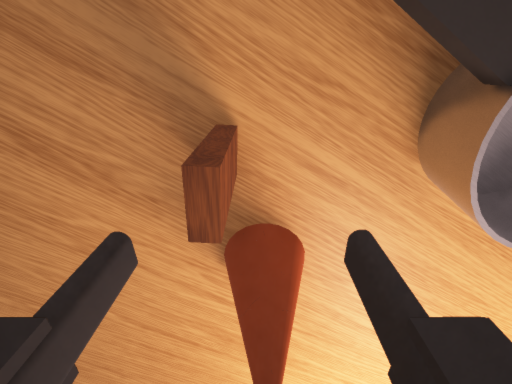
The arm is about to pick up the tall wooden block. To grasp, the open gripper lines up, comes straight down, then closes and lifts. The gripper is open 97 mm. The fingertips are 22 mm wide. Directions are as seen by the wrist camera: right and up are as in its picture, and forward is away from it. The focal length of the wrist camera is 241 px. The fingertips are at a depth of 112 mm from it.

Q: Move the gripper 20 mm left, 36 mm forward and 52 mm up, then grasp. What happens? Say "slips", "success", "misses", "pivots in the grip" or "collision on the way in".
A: success
